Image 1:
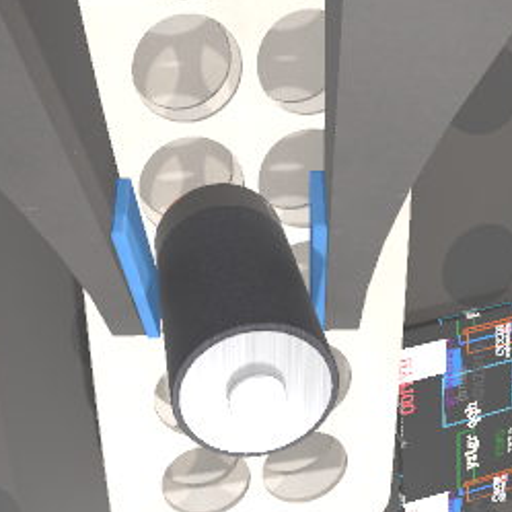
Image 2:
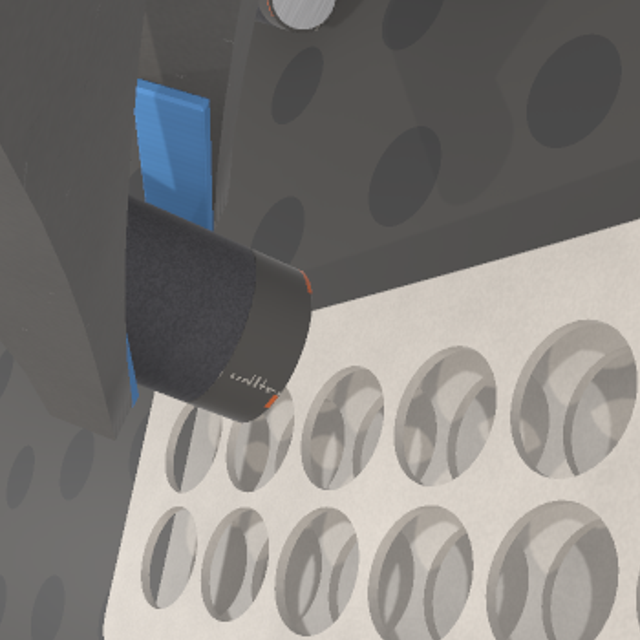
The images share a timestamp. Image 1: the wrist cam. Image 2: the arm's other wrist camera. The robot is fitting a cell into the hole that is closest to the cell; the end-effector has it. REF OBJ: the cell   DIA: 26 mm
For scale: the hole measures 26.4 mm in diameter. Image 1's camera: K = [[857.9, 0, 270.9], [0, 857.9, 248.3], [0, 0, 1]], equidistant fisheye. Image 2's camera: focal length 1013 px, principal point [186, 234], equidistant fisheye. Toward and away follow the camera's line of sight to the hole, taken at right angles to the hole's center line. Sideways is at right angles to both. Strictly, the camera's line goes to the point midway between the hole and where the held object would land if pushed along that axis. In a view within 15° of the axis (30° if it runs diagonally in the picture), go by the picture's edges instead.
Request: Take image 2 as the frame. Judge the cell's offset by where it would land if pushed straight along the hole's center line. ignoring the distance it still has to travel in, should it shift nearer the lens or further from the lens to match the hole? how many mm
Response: further from the lens, 2 mm
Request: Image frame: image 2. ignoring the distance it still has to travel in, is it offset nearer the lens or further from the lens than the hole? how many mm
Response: nearer the lens, 2 mm
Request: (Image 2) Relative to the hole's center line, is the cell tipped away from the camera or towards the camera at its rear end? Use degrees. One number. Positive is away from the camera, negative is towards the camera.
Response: 7.3
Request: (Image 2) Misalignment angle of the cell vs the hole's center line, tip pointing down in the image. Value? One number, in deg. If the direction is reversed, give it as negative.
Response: 1.5
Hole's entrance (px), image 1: [191, 188]
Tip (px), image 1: [219, 241]
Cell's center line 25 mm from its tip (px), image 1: [234, 307]
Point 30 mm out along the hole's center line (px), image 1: [212, 230]
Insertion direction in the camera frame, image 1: [-0.23, -0.37, 0.90]
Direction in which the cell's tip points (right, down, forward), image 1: [-0.16, -0.47, 0.87]
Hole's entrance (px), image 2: [443, 415]
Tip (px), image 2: [268, 345]
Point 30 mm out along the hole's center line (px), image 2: [314, 368]
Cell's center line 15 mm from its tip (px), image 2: [185, 312]
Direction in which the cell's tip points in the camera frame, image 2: [0.88, 0.38, 0.29]
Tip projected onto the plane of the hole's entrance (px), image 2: [449, 412]
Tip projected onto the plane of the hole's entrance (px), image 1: [190, 181]
